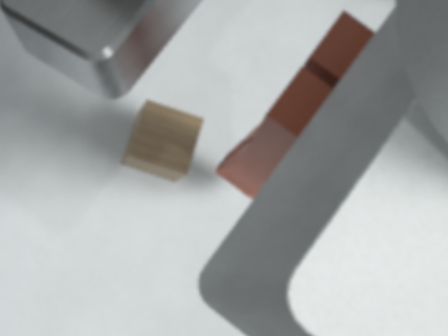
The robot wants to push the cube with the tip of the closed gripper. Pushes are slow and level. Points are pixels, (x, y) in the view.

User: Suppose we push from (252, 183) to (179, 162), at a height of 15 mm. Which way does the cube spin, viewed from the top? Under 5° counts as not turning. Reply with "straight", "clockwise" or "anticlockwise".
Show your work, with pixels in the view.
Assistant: In the view, it goes mostly left.
The center of mass is at (160, 142).
The push's line passes below the center of mass.
Pushing left, below the center of mass, turns it clockwise.
Answer: clockwise
